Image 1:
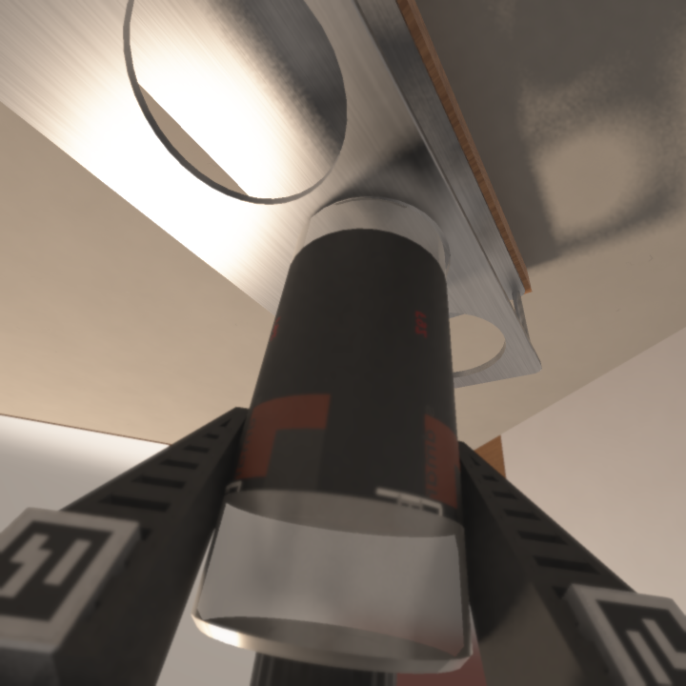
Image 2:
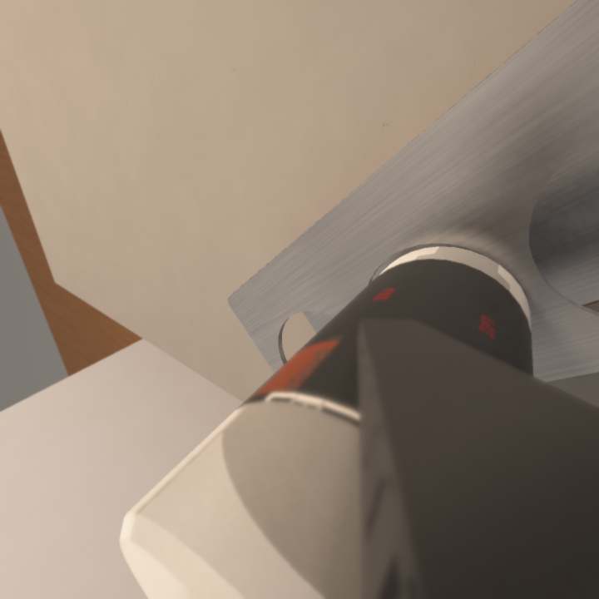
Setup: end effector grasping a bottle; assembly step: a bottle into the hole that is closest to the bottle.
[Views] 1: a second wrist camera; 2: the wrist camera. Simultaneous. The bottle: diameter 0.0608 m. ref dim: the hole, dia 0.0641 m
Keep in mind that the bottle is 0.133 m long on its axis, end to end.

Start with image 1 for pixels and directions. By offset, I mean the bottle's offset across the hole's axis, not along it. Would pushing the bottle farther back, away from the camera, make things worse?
No
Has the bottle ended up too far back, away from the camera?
No
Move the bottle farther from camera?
Yes
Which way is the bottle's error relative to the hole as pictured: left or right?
Left
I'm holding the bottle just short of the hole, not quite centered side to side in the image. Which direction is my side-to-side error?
Leftward.
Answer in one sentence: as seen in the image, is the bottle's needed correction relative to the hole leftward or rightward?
Its needed correction is rightward.
